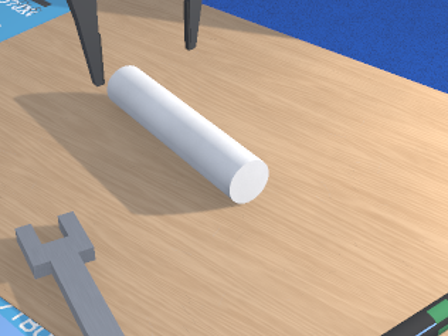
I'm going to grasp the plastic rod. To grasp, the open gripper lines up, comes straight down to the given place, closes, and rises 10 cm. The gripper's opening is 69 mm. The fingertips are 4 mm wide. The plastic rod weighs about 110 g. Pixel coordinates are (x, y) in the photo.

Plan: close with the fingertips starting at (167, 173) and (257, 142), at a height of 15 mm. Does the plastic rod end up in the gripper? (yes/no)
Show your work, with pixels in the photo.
Way in: clear.
The fingers overlap it by 17 mm from their tips.
Width at the pads: 31 mm
Once gripped, the pads press on it head-on.
Weight: about 110 g
Center of mass: (182, 129), 40 mm horizontally from the middle of where it's gripped
The pads can hold that.
Answer: yes
